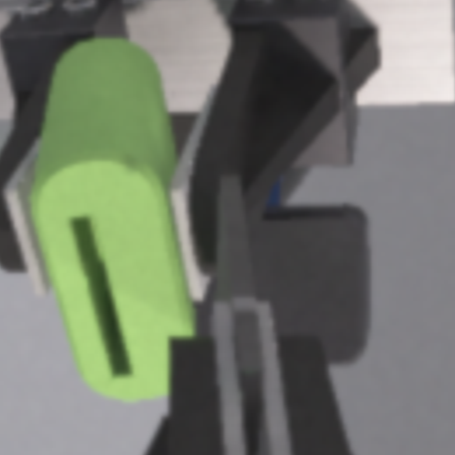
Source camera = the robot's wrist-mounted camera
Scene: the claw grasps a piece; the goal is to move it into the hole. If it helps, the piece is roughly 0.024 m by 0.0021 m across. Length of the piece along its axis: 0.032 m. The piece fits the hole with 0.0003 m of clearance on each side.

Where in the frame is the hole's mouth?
x=102, y=301
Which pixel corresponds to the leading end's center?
x=225, y=262
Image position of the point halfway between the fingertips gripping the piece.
x=237, y=368
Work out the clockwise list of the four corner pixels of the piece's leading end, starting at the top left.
x=220, y=175, x=239, y=174, x=230, y=340, x=214, y=340
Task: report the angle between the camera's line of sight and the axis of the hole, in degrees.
38.0
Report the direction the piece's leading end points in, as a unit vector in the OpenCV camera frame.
[-0.02, -0.49, 0.87]
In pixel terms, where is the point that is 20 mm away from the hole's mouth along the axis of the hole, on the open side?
x=96, y=418
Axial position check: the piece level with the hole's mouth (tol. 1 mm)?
Yes
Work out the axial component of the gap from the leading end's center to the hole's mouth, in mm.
0
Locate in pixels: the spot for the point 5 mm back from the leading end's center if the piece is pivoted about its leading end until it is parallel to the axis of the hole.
x=228, y=288
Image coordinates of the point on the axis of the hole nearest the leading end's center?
x=102, y=303
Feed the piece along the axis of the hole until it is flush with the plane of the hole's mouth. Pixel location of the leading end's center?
x=225, y=260
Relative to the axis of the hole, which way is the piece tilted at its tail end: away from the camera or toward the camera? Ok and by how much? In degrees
0.3° away
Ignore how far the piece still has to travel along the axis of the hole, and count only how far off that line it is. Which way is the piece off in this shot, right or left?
It's off to the right.
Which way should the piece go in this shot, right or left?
It should go left.
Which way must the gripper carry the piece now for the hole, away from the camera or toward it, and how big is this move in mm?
Away from the camera, 6 mm.
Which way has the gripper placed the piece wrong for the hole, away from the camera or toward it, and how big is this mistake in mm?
Toward the camera, 6 mm.
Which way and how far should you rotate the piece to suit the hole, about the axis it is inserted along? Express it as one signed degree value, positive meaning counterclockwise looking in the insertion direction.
+9.7°
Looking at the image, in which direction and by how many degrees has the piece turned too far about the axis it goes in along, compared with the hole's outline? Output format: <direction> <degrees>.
clockwise 9.7
